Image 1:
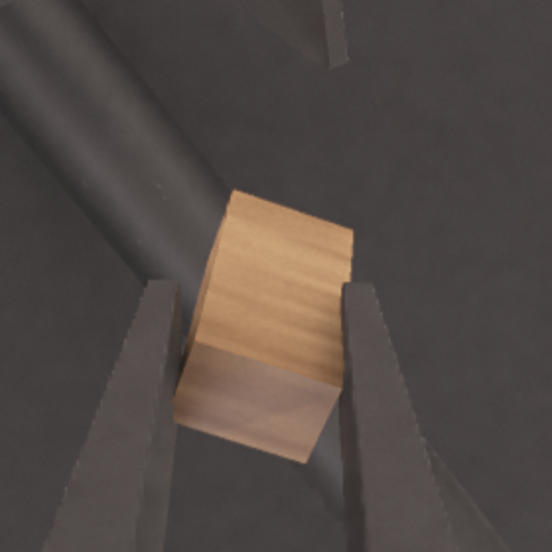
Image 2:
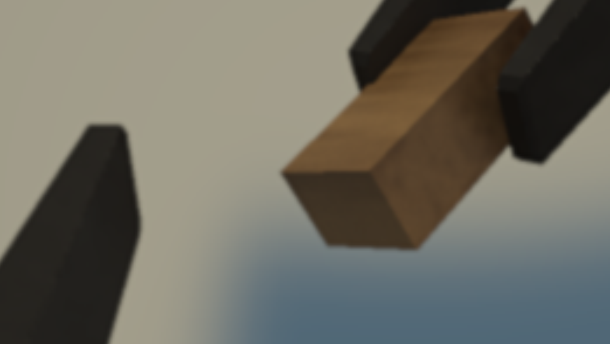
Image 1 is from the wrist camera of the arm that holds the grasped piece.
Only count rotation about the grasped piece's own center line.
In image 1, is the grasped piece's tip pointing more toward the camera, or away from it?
away
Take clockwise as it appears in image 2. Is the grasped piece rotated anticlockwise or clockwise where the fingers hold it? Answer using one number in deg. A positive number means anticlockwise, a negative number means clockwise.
18
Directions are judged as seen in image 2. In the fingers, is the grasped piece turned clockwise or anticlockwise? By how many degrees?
18° anticlockwise
